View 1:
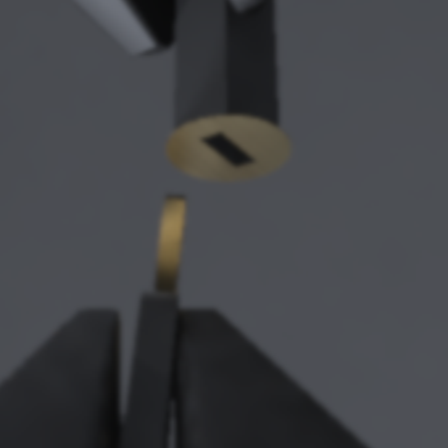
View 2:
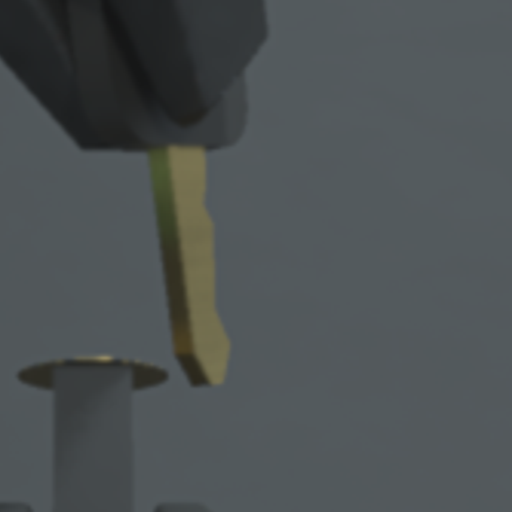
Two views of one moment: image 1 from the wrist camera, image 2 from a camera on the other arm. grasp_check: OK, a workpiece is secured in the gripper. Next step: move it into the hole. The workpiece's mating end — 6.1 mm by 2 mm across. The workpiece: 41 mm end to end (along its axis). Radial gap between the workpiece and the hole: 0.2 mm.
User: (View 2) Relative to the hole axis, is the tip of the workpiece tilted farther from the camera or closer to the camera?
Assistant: Farther

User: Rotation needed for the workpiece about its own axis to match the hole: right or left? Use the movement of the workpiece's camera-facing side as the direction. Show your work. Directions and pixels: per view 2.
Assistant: Across its tip, its midline runs from [197, 385] to [218, 383]
Matched to the hole, that would run from [195, 386] to [219, 383]
So it's rolled about 36° left
Answer: Right

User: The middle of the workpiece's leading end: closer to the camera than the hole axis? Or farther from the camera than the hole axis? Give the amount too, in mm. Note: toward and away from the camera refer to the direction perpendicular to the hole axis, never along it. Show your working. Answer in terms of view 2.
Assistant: View 2: tip at [207, 384], hole at [93, 377]
View 1: tip at [176, 201], hole at [228, 149]
Let g be the gap along the axis, d the offset away from view 2's camera, and s the offset to the right in view 2
s ≈ 9.3 mm
In view 2 it looks -0.6 mm out along the axis: 0.97 g - 0.23 d + 0.01 s = -0.6
In view 1 it looks 5.3 mm out along the axis: 0.85 g + 0.45 d + 0.26 s = 5.3
Solving: g = 0.6 mm, d = 5.4 mm
Answer: 5.4 mm farther

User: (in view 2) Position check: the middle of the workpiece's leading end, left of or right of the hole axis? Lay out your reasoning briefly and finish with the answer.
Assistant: Tip at [207, 384], hole at [93, 377]
Gap along the axis ≈ 0.5 mm
Pushed straight in, it lands at [207, 390]
Its miss has a component of 114.6 px right
Scale that way ≈ 12.33 px/mm
Offset = 114.6 / 12.33 = 9.3 mm
Answer: Right

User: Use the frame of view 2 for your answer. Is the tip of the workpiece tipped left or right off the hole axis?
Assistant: Right

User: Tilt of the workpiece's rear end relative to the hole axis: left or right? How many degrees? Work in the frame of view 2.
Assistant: 7° left

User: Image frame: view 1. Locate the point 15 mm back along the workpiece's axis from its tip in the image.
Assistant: [163, 310]

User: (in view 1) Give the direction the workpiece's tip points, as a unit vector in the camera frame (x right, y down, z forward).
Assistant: [0.08, -0.66, 0.75]

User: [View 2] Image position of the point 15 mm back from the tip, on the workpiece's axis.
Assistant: [184, 206]

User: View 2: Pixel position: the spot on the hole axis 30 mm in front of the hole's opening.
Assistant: [93, 36]

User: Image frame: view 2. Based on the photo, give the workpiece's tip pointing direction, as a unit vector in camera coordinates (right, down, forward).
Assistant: [0.13, 0.99, 0.06]

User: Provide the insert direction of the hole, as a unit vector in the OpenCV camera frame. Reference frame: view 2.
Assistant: [0.00, 0.97, -0.24]

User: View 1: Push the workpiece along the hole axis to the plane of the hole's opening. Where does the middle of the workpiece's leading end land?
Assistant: [176, 196]
